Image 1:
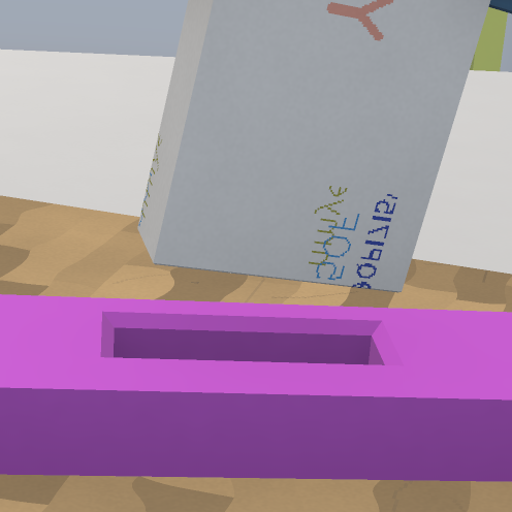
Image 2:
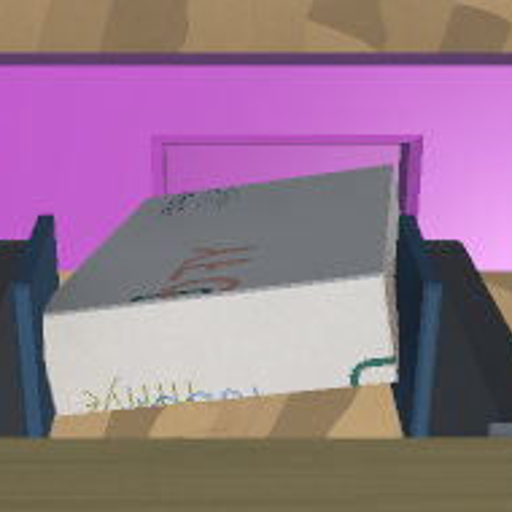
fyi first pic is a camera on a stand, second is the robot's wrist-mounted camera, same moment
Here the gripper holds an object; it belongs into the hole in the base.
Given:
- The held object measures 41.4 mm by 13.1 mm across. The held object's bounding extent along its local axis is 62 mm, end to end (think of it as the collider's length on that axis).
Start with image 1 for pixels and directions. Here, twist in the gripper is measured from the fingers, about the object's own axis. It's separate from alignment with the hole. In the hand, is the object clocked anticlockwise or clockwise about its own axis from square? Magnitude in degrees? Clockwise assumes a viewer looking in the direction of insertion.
anticlockwise, 10°
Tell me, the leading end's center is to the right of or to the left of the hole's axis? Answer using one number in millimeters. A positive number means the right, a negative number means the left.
+2
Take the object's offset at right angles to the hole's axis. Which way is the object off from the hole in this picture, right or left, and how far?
Right, 2 mm
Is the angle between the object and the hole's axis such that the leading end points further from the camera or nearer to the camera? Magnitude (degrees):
further, 2°
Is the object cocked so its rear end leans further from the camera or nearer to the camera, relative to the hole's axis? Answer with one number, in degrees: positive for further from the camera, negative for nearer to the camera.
-2
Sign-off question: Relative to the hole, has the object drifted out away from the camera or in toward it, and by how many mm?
Out away from the camera, 2 mm
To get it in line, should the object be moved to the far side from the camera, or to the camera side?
To the camera side, 2 mm.
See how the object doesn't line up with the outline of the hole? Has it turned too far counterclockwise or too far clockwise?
counterclockwise
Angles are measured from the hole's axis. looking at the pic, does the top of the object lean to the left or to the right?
right
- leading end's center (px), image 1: [270, 262]
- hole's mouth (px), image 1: [249, 337]
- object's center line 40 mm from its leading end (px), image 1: [334, 20]
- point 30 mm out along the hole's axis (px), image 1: [263, 158]
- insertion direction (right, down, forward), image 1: [-0.09, 0.94, 0.33]
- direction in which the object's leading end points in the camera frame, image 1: [-0.25, 0.90, 0.36]
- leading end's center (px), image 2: [273, 219]
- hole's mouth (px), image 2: [286, 187]
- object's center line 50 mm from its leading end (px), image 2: [227, 315]
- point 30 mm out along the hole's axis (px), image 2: [295, 243]
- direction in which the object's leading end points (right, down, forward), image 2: [0.16, -0.33, 0.93]
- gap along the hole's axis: 12 mm
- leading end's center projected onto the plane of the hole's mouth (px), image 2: [271, 197]
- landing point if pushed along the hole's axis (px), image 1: [264, 334]
